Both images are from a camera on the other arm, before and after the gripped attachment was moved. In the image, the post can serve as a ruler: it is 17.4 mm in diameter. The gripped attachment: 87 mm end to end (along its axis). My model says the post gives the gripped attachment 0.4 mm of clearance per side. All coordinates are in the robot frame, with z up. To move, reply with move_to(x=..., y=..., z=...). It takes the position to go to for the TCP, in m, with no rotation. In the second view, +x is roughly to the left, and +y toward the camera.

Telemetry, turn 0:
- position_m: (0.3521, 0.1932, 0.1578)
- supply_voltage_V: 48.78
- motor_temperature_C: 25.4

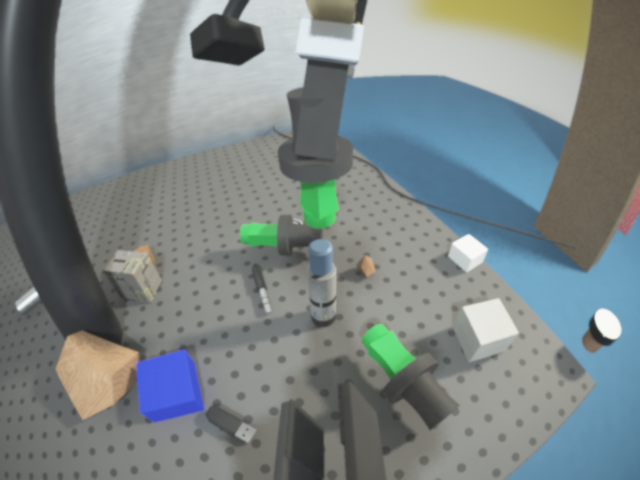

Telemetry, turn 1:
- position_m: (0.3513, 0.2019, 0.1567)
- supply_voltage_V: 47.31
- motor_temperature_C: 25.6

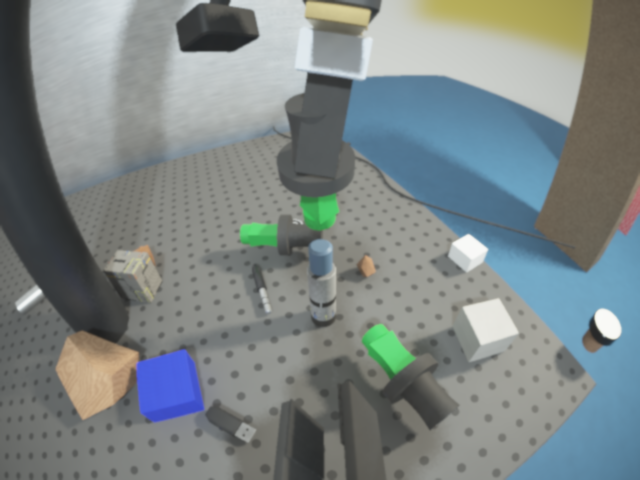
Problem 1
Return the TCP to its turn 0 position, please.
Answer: move_to(x=0.3521, y=0.1932, z=0.1578)
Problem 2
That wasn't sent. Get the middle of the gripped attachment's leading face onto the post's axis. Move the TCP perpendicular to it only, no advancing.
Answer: move_to(x=0.3514, y=0.2066, z=0.1567)
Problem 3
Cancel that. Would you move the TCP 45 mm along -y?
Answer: move_to(x=0.3513, y=0.1569, z=0.1567)
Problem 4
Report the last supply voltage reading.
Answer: 47.31 V
